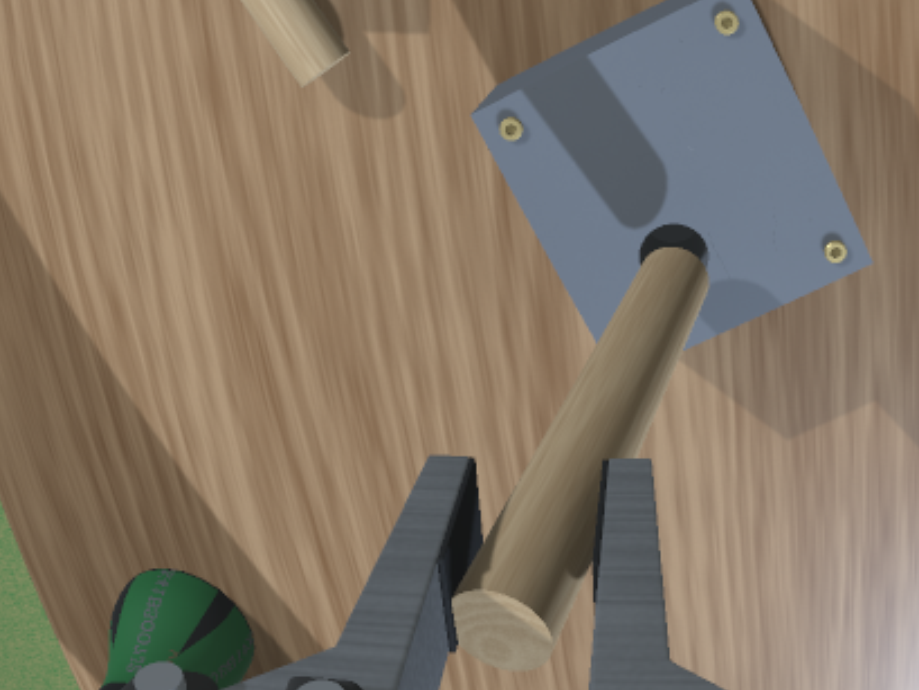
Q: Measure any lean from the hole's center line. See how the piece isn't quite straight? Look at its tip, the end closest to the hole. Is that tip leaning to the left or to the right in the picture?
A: Right
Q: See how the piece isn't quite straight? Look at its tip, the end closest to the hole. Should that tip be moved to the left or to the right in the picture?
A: Left
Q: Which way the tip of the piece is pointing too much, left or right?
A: It points too much to the right.
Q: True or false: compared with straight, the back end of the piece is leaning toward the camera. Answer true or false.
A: false
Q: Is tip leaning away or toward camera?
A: toward
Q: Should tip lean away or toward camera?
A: away
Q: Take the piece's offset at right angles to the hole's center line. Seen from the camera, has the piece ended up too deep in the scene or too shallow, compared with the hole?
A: Too deep
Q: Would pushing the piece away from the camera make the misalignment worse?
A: Yes
